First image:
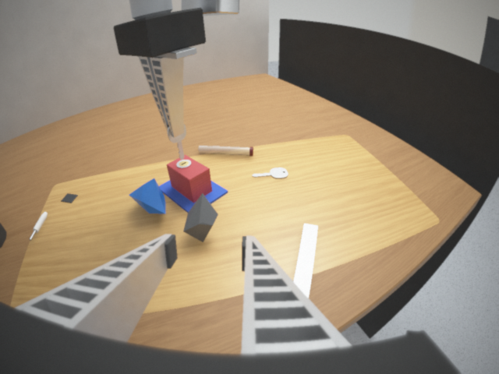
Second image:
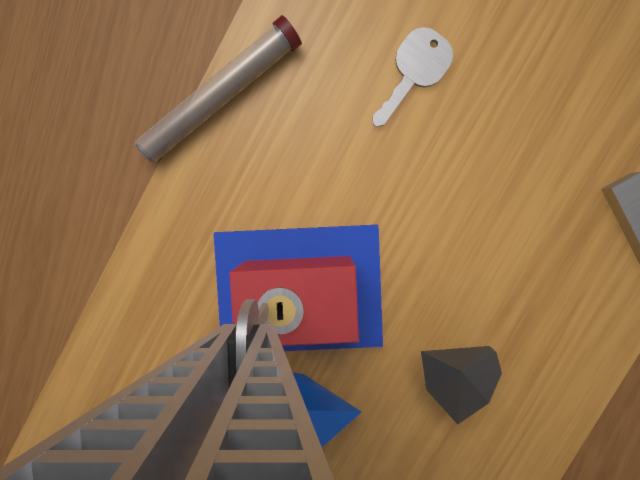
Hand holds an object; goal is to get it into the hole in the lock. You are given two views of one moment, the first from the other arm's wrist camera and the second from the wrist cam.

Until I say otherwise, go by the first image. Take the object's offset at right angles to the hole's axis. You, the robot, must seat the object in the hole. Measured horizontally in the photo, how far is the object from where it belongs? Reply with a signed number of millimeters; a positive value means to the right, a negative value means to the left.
-1 mm
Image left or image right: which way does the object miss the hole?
Image left
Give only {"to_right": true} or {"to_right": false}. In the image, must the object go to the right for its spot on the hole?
{"to_right": true}
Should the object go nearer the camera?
Yes
